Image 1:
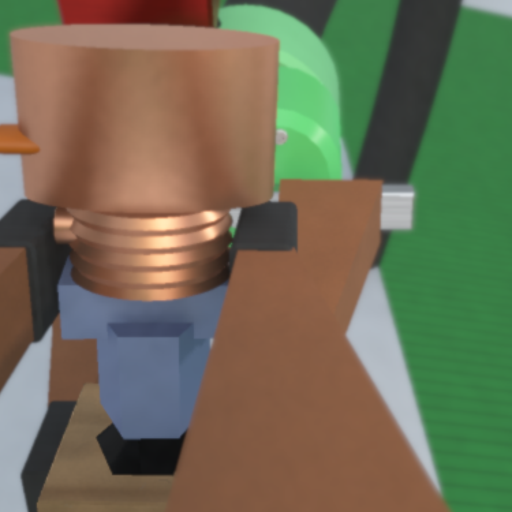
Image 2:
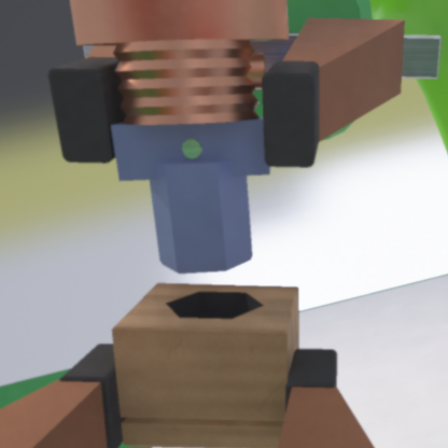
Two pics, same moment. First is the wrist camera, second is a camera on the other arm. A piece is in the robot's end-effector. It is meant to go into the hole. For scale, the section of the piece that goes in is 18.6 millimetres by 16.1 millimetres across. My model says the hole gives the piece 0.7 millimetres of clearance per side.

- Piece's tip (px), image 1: (155, 406)
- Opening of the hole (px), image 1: (152, 437)
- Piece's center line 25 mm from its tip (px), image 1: (152, 282)
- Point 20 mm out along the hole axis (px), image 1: (143, 345)
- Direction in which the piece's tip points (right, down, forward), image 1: [-0.05, 0.92, 0.39]
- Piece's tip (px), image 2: (207, 262)
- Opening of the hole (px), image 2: (214, 304)
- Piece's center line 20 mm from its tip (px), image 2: (196, 161)
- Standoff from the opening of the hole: 8 mm
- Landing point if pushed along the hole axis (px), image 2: (209, 302)
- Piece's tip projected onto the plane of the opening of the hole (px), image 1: (158, 443)

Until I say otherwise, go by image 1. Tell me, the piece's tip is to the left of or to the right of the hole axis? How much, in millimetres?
Right, 1 mm

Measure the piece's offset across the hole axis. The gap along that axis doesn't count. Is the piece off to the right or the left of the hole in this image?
The right

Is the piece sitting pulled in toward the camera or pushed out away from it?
Pulled in toward the camera, 2 mm.

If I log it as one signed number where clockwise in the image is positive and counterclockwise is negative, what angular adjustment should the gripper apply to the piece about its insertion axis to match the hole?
5.5°

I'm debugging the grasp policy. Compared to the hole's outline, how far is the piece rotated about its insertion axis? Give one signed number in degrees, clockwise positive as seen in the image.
-5.5°

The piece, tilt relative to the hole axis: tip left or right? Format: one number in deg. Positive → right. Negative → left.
-2.9

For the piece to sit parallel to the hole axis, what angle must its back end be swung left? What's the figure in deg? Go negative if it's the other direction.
2.9
